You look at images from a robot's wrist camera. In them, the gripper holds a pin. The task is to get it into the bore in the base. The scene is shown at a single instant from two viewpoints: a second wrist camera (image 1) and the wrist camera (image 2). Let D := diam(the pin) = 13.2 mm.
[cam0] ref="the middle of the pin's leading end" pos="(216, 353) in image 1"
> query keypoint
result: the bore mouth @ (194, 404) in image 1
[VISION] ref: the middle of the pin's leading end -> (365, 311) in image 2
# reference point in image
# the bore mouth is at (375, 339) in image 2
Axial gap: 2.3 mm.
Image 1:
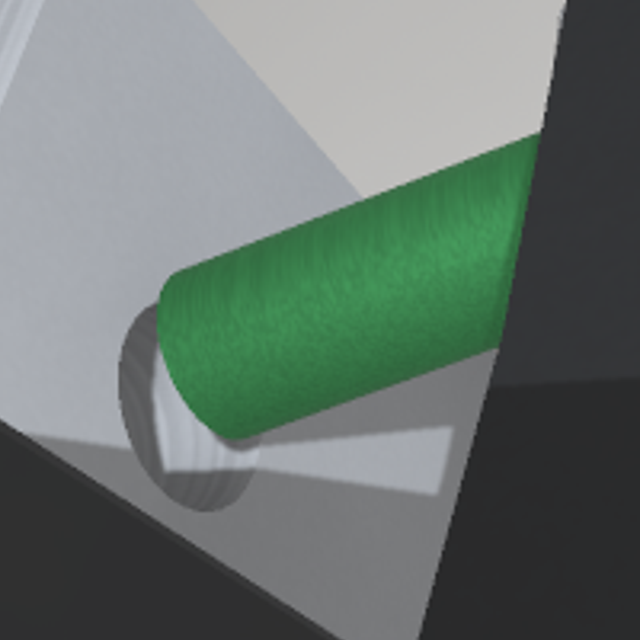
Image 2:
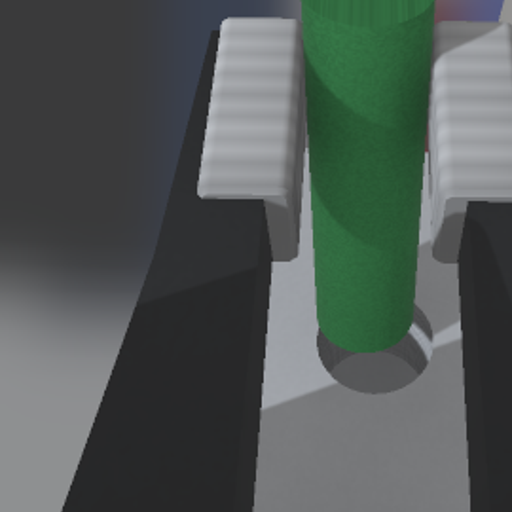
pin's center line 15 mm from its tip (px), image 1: (399, 285)
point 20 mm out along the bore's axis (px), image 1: (440, 336)
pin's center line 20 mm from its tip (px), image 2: (366, 211)
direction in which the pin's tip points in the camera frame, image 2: [-0.02, 0.74, 0.68]
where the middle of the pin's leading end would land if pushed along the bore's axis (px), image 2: (365, 320)
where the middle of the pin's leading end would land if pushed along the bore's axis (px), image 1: (189, 361)

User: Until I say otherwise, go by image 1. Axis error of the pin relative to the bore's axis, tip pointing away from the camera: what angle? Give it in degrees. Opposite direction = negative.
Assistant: -4

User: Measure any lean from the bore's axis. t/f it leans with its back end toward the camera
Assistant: false

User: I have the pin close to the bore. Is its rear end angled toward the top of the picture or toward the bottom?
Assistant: Top

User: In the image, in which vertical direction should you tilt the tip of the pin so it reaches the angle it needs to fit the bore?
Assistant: Up

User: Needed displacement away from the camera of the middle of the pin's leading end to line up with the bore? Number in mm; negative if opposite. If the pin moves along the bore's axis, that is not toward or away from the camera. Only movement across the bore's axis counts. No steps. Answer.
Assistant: -0.8

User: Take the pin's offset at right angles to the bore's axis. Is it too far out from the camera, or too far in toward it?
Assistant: Too far out from the camera, 0.8 mm.
